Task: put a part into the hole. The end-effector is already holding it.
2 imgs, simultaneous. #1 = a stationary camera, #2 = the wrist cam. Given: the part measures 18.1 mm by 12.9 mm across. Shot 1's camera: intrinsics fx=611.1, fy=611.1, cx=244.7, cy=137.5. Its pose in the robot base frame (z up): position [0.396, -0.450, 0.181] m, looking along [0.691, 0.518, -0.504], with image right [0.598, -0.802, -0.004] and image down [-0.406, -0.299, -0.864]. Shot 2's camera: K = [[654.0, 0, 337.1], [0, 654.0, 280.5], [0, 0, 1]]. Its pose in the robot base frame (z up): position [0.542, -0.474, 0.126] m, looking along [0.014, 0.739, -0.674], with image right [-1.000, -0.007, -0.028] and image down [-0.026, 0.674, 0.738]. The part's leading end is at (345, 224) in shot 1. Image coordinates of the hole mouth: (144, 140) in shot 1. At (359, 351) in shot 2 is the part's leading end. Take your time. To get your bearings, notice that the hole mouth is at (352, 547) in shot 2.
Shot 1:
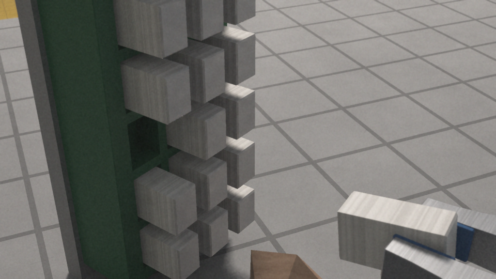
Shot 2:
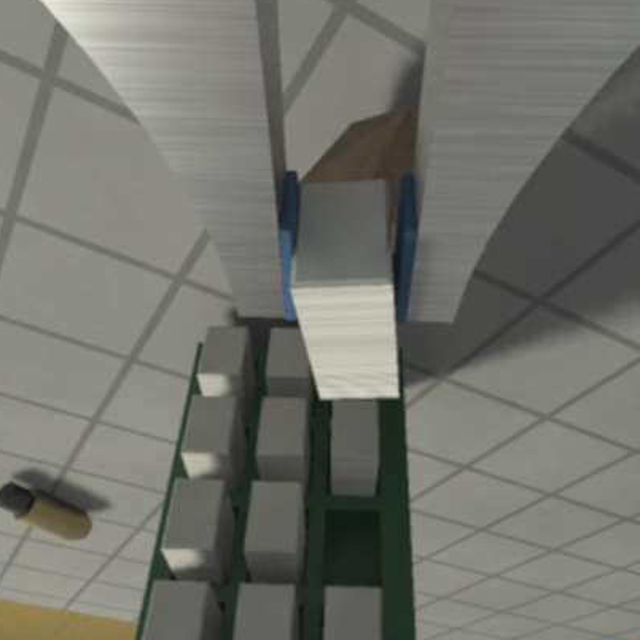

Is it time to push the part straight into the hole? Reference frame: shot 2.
Not yet. Swing the part's back end 6° right and 7° away from the camera, pivoting on its tip. Then slide it straight in.
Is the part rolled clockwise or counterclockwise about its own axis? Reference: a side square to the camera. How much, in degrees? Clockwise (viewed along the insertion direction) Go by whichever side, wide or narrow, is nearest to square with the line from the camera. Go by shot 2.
clockwise, 7°
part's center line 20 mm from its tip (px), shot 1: (406, 238)
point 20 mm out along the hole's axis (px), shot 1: (182, 155)
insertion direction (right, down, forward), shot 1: [-0.80, -0.30, 0.52]
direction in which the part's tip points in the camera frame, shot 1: [-0.85, -0.15, 0.50]
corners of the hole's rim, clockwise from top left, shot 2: (325, 509), (380, 510), (381, 588), (321, 587)
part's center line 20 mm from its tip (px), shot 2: (350, 285)
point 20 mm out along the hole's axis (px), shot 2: (354, 517)
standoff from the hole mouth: 89 mm
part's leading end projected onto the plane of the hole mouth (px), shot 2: (349, 544)
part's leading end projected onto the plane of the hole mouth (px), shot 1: (146, 140)
